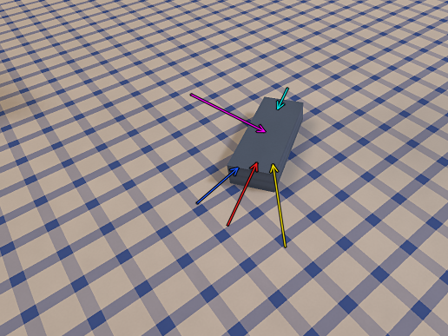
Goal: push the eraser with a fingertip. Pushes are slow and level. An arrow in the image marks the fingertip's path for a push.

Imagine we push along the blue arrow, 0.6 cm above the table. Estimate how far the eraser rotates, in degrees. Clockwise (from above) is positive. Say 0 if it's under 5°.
0
